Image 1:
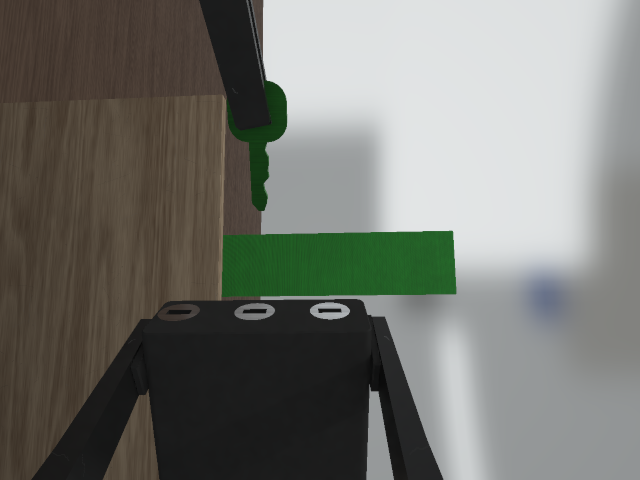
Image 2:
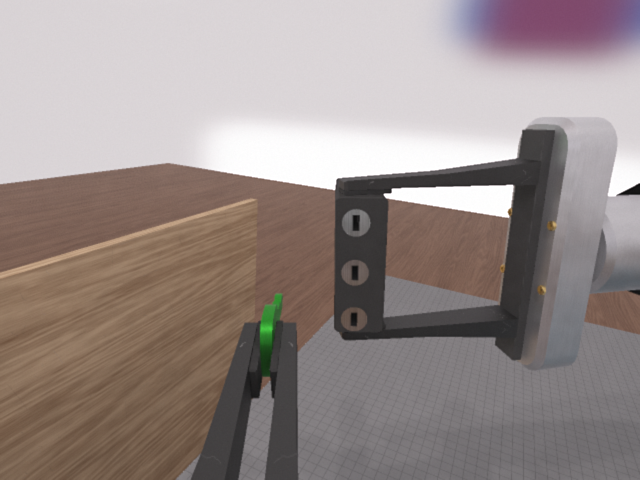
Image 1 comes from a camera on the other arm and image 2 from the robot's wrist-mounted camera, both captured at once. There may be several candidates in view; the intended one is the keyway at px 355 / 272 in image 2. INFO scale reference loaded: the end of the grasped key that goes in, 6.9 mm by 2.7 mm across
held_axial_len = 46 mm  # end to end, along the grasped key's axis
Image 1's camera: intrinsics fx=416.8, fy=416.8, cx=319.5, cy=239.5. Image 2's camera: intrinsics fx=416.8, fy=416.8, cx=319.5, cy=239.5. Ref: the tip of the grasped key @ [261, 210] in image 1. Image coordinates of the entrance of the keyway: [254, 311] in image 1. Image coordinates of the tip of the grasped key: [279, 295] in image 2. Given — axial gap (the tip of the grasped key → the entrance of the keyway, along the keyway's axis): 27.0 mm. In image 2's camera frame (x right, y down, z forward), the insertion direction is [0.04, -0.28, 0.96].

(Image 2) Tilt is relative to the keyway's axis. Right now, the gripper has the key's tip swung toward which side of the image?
Left
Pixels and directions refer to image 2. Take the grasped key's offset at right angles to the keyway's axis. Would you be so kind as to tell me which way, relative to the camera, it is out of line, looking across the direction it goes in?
Away from the camera
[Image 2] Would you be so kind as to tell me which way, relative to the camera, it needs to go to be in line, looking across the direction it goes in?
Toward the camera
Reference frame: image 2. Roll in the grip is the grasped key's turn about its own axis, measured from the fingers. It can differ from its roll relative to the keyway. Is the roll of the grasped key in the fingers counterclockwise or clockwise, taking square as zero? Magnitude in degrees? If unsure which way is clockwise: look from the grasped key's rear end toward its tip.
0.0°
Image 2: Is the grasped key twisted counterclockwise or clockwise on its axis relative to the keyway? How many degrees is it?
0.0°
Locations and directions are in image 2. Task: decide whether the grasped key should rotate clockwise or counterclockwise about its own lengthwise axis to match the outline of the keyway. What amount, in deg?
0.0°
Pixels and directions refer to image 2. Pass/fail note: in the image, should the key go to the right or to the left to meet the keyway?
To the right
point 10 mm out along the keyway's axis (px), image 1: [253, 282]
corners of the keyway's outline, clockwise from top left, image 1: [243, 309], [266, 309], [265, 313], [242, 313]
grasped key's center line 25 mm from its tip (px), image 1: [258, 142]
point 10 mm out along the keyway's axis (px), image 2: [355, 280]
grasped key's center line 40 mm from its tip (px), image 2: [268, 346]
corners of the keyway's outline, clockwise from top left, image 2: [351, 265], [358, 265], [358, 280], [351, 280]
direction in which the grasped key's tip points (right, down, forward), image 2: [-0.01, -0.28, 0.96]
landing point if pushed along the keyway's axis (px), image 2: [286, 272]
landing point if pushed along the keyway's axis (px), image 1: [264, 277]
